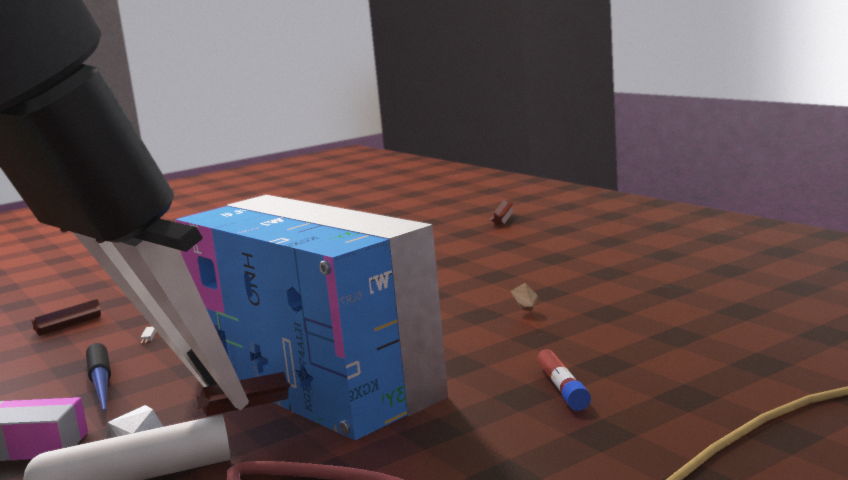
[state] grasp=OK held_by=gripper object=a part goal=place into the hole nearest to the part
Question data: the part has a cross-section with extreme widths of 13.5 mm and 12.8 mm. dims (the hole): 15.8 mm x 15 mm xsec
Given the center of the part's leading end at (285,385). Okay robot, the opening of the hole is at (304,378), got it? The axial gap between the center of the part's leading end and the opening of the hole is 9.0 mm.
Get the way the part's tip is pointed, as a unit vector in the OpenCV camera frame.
[0.75, -0.07, 0.65]
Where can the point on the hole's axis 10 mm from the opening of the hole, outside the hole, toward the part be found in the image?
(288,385)
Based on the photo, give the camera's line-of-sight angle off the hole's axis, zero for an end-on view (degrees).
60
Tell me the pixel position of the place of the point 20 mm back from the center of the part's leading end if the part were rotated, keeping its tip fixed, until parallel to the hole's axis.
(250,399)
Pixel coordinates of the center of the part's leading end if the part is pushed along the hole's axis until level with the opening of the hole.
(300,379)
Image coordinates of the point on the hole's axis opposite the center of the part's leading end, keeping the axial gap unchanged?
(289,384)
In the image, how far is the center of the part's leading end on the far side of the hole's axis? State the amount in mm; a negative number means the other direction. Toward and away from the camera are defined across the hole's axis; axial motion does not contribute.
5
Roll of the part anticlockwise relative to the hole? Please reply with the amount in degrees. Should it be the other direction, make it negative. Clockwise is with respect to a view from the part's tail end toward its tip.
0
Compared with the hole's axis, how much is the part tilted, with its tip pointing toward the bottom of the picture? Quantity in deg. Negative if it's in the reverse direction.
9
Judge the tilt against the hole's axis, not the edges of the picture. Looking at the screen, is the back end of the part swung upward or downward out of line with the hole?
upward
